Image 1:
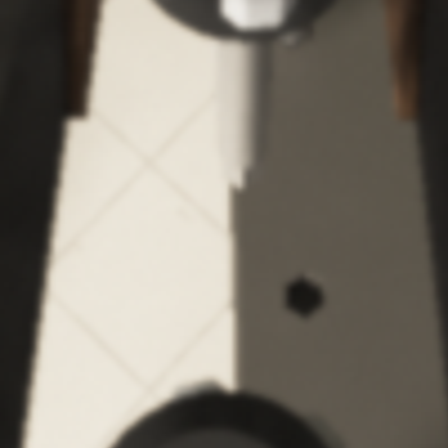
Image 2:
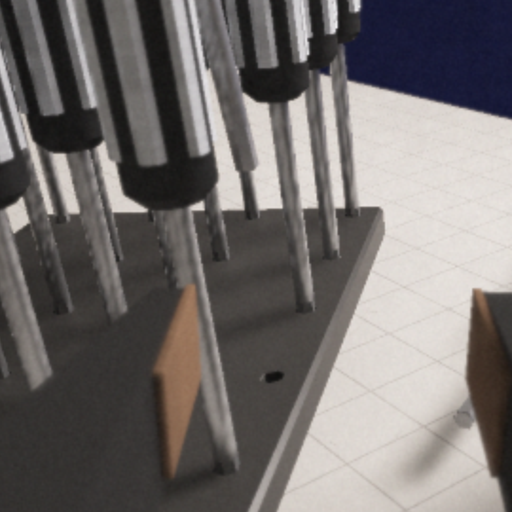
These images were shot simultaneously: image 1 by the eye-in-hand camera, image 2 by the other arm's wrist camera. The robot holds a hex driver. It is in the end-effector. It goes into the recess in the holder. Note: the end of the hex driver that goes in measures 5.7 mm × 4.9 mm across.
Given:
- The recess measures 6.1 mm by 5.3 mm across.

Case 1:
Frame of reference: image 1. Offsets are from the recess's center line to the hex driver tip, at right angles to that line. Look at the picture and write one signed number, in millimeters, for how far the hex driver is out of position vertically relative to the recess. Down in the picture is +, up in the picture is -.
-4.3 mm

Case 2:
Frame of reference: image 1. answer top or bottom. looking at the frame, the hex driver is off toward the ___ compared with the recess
top

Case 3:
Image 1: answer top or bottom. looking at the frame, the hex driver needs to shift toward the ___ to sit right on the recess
bottom

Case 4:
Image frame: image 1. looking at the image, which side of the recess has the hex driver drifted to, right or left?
left

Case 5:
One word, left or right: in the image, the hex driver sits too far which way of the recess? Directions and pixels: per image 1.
left

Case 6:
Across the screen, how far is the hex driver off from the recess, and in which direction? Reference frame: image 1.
4.0 mm to the left

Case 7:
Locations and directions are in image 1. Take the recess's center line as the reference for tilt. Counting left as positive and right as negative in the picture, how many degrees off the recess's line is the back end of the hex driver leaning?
-5.1°

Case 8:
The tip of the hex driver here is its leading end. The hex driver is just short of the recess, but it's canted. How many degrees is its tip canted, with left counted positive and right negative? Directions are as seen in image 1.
+5.1°

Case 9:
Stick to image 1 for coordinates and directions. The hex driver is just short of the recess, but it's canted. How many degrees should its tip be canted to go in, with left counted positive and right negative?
-5.1°
